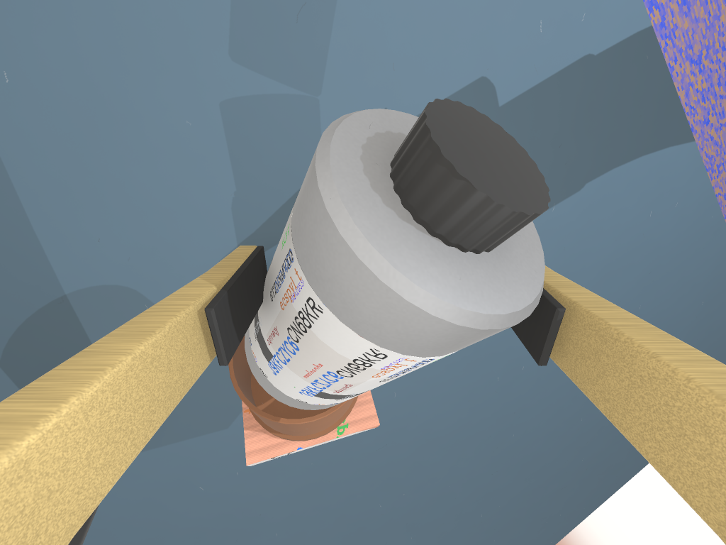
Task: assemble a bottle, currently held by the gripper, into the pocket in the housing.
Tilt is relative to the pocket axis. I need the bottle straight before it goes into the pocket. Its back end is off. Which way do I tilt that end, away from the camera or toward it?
Away from the camera.
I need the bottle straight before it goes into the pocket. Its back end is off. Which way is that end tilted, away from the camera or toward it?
Toward the camera.
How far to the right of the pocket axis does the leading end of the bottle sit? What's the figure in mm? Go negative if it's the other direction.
5.6
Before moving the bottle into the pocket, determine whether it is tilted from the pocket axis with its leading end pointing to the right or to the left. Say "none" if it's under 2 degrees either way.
left
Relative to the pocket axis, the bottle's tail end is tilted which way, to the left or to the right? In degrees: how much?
right, 18 degrees
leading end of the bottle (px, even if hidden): (312, 340)
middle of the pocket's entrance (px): (300, 348)
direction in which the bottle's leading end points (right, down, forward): [-0.43, 0.49, 0.76]
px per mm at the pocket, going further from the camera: 2.0
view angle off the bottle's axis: 25 degrees
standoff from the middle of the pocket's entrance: 9.9 mm
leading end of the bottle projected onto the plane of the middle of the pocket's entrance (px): (312, 348)
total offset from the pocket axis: 5.7 mm
